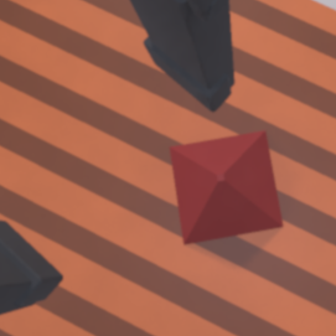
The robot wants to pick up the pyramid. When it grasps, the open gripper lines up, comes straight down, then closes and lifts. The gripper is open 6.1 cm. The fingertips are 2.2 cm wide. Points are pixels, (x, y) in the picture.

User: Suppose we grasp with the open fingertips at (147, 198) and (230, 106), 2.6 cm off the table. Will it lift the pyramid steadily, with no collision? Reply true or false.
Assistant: false
